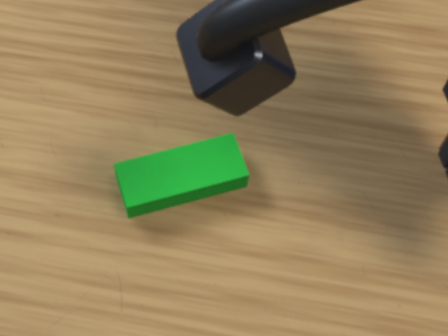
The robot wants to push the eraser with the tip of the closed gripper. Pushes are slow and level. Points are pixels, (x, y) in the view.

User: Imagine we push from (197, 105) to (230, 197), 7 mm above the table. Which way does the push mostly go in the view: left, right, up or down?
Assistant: down

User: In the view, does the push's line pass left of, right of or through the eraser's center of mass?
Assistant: Right of it

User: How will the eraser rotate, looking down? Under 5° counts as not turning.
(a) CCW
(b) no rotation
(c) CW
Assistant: c
